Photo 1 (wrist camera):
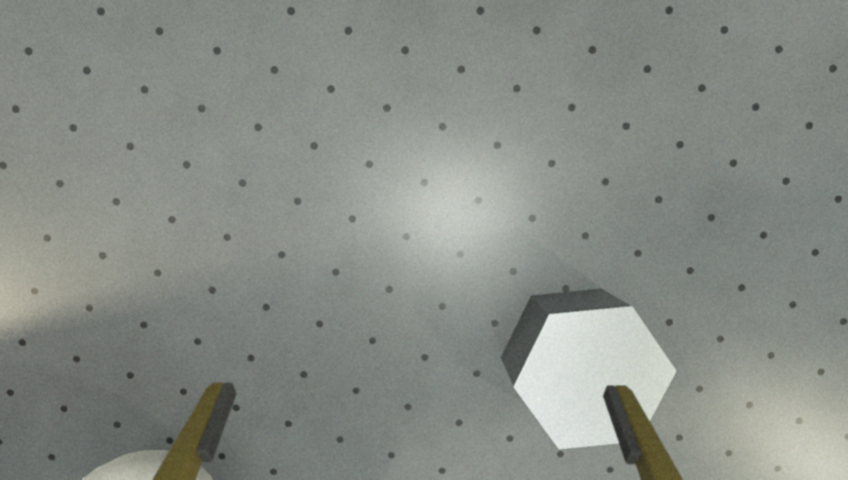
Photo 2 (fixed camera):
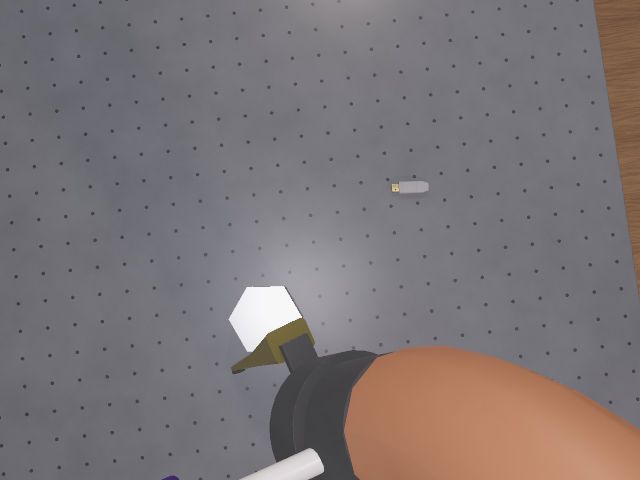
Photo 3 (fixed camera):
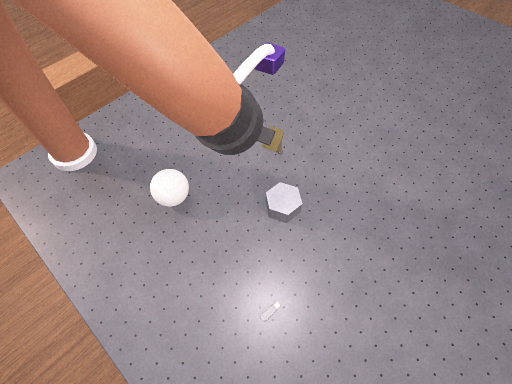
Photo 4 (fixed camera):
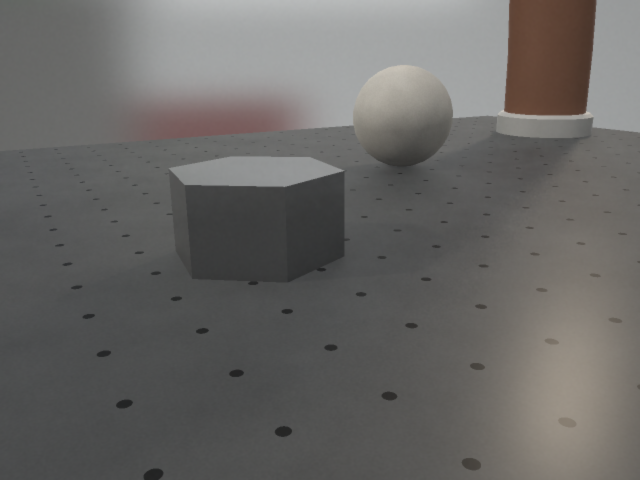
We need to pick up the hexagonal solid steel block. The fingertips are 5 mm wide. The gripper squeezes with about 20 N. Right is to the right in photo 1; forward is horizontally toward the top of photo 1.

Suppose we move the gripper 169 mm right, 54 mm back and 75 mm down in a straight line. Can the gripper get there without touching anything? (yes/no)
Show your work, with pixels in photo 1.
Path of the gripper's tip: (420, 388) to (826, 433)
Height above the table: 113 mm to 38 mm
Nothing is in the way.
Answer: yes
